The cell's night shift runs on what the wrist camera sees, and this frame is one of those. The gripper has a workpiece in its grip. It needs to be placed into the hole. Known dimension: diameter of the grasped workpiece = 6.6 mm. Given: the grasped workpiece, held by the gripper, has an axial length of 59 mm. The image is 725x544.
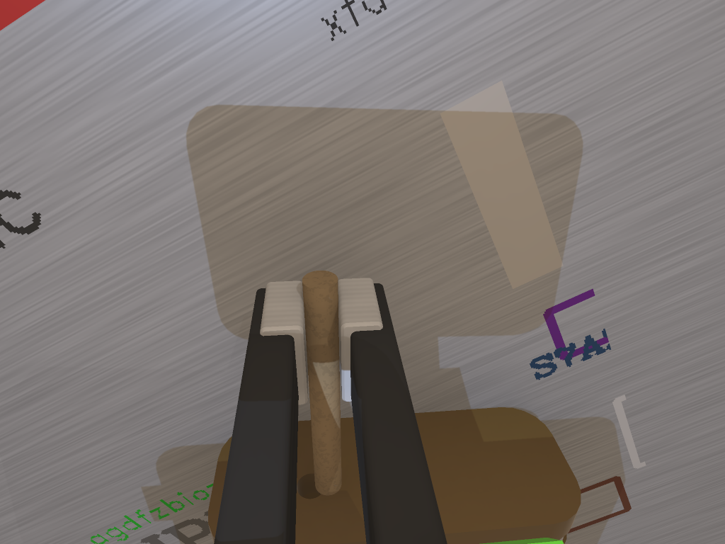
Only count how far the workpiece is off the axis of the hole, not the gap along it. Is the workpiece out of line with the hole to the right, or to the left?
right
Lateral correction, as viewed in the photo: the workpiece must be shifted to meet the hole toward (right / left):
Left
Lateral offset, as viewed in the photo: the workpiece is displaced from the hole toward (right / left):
Right
